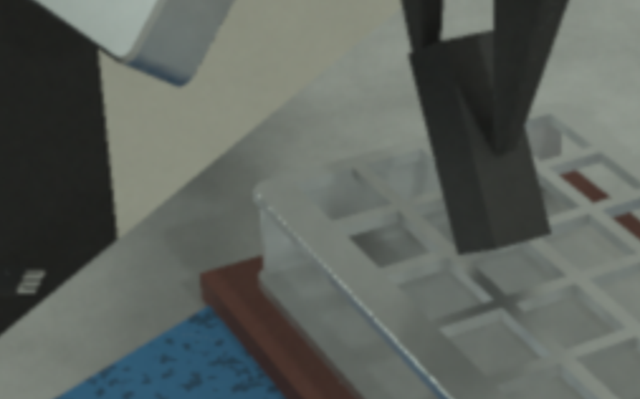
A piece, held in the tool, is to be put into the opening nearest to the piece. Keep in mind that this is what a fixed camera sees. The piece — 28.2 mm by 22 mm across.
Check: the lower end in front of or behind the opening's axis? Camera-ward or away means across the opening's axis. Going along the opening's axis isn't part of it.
in front

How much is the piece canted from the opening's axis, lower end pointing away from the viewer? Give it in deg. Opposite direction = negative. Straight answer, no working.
-29.2

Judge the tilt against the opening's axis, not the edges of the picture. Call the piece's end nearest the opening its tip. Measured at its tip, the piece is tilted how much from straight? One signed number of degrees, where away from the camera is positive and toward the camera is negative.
-29.2°

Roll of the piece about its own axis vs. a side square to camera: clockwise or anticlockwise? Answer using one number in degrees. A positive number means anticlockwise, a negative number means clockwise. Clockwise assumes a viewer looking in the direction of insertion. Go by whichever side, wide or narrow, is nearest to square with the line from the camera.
+28.5

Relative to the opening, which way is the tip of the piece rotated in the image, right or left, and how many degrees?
Right, 15.4 degrees

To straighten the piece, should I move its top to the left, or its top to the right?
Top to the right
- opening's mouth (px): (513, 264)
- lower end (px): (504, 244)
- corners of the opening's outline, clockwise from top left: (461, 252), (520, 234), (567, 275), (507, 295)
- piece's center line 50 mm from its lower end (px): (468, 101)
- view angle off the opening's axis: 57.0 degrees
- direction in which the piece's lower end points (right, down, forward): [0.24, 0.97, 0.01]
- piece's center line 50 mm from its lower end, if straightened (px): (507, 115)
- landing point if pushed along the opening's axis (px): (503, 271)
